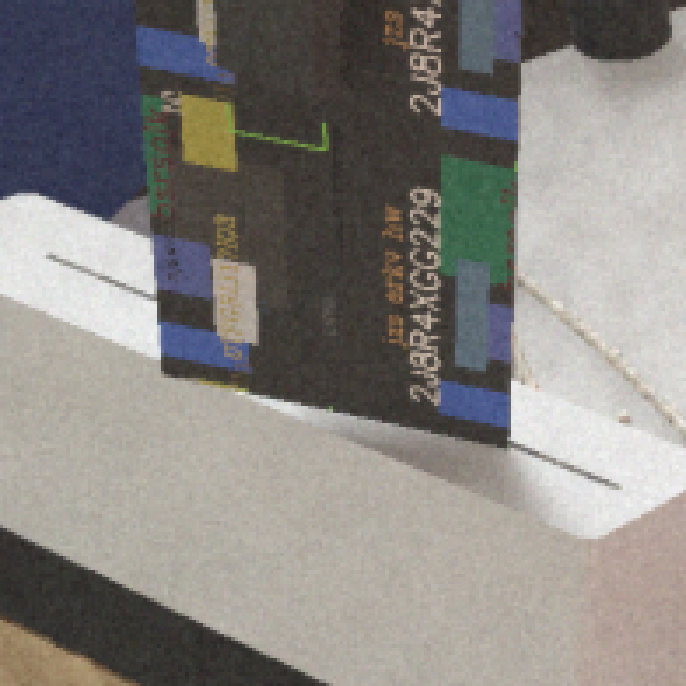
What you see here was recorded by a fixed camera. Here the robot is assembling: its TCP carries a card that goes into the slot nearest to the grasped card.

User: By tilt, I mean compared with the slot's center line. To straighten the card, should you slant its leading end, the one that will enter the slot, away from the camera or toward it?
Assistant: toward

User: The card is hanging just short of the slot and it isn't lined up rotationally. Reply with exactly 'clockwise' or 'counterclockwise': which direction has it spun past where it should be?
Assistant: counterclockwise

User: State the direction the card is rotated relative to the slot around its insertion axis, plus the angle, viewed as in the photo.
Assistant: counterclockwise, 23°

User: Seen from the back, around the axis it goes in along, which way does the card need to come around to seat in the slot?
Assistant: Clockwise

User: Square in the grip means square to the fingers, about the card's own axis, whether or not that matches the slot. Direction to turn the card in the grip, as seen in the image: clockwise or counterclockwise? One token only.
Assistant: clockwise

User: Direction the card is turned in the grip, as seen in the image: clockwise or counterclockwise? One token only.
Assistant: counterclockwise

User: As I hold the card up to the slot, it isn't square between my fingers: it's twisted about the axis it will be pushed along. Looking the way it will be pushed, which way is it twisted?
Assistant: Counterclockwise

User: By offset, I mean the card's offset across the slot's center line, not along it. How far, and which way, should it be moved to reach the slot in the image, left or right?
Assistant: 21.0 mm right

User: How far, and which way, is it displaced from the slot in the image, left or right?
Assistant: 21.0 mm left

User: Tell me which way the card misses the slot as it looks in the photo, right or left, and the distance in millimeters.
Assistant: Left, 21.0 millimeters

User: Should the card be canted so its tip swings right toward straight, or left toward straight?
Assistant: Left
